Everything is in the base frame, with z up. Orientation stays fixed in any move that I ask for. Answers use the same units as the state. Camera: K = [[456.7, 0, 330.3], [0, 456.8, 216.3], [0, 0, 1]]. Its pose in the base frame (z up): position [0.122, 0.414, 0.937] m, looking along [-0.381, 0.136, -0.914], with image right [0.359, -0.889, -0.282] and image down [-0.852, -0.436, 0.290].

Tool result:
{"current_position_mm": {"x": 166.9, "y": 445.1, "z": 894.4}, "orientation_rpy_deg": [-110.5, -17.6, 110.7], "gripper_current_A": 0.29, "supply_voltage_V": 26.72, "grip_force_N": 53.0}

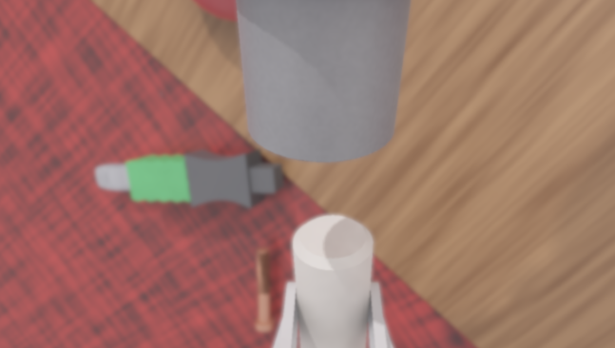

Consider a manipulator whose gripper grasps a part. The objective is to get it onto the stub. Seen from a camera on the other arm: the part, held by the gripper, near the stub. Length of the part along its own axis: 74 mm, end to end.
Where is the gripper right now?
{"x": 166.9, "y": 445.1, "z": 894.4}
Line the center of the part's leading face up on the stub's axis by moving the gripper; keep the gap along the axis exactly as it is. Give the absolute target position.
{"x": 169.4, "y": 446.7, "z": 886.6}
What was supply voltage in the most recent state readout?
26.72 V
